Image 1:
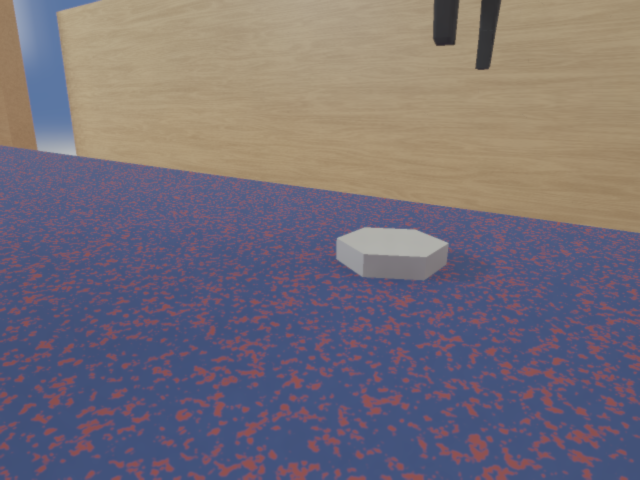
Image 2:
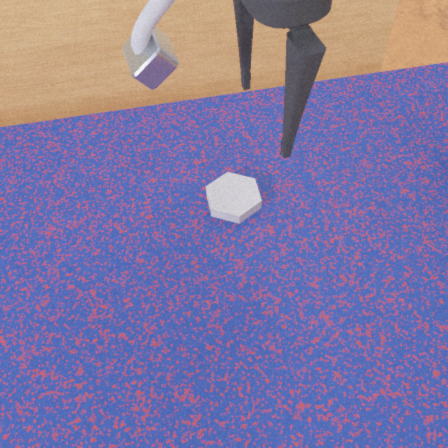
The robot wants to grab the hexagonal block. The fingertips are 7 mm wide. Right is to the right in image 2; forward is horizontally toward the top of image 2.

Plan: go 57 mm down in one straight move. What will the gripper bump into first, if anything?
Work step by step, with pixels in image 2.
Path of the gripper's tip: (264, 119) to (262, 161)
Height above the table: 109 mm to 52 mm
Nothing is in the way.
Answer: Nothing
